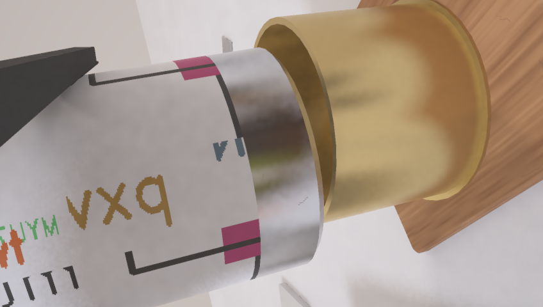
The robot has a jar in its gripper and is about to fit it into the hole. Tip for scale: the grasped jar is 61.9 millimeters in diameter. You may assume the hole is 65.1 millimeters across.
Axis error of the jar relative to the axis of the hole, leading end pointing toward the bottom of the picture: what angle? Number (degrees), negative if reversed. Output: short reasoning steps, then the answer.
Leading end at (281, 155)
50 mm back along its center line: (101, 195)
If it were straight, that would be at (100, 191)
The difference has a component of 4.4 px toward the bottom of the picture
At about 3.89 px/mm, that's 4.4 / 3.89 = 1.1 mm
Its back end leans asin(1.1 / 50) = 1° that way, so its leading end points toward the top of the picture
So: -1
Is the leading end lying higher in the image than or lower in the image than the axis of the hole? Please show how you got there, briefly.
Leading end at (281, 155), hole at (286, 124)
Gap along the axis ≈ 12.0 mm
Pushed straight in, it lands at (319, 148)
Its miss has a component of 29.7 px toward the bottom of the picture
Scale that way ≈ 3.2 px/mm
Offset = 29.7 / 3.2 = 9.3 mm
So: lower
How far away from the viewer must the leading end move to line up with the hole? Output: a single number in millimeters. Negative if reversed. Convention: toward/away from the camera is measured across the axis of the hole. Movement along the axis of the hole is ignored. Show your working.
Leading end at (281, 155), hole at (286, 124)
Gap along the axis ≈ 12.0 mm
Pushed straight in, it lands at (319, 148)
Its miss has a component of 28.2 px toward the viewer
Scale that way ≈ 1.26 px/mm
Offset = 28.2 / 1.26 = 22.4 mm
So: 22.4
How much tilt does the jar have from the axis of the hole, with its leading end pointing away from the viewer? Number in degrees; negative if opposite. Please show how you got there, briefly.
If it were straight, the jar would be seen about 69° from end-on
It's seen about 73° from end-on
Its back end leans 73 - 69 = 4° away from the viewer, so its leading end points toward the viewer
So: -4
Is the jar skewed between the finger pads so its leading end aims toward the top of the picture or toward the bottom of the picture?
up
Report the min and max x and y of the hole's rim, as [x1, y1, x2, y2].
[252, 24, 332, 220]
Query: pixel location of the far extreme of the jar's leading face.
(257, 157)
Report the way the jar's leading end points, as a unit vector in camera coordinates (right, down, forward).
[0.94, -0.20, 0.27]
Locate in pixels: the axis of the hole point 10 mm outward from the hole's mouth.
(258, 129)
